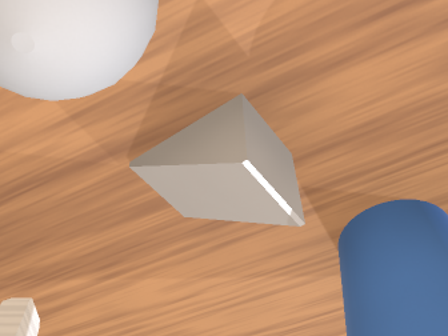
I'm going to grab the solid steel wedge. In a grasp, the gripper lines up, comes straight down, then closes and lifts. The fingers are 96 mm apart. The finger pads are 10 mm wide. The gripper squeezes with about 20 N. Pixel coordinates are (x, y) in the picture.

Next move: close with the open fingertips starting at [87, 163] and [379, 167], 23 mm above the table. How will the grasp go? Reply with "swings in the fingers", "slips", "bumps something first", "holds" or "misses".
slips
